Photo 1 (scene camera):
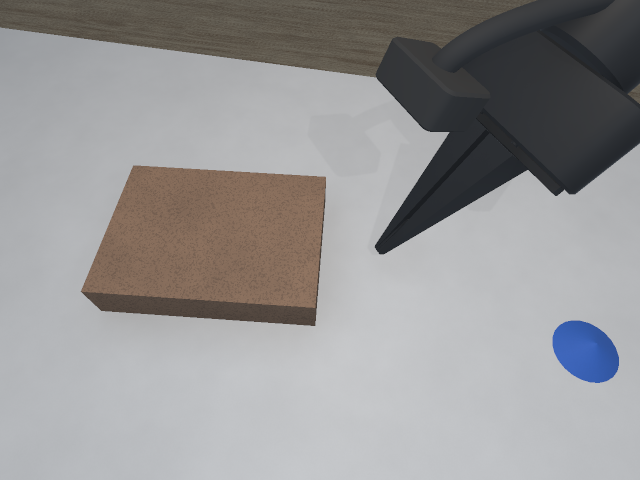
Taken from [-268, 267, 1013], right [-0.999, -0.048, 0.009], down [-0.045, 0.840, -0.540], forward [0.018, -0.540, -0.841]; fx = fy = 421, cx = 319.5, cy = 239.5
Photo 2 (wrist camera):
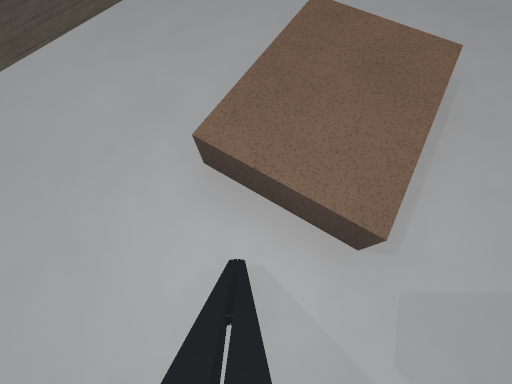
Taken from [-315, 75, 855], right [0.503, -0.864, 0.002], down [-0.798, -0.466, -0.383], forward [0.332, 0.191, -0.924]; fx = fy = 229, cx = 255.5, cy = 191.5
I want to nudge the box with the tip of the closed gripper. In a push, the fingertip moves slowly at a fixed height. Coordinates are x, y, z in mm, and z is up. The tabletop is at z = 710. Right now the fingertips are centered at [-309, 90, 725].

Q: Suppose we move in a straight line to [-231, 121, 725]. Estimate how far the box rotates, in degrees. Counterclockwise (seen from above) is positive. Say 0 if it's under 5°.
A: -12
